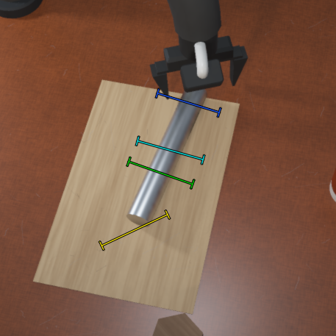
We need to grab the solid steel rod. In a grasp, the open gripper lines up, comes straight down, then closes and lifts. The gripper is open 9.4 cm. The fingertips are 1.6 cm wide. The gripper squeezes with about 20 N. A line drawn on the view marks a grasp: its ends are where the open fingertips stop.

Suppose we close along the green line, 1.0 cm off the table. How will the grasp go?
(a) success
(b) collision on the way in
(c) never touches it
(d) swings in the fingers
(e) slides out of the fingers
d
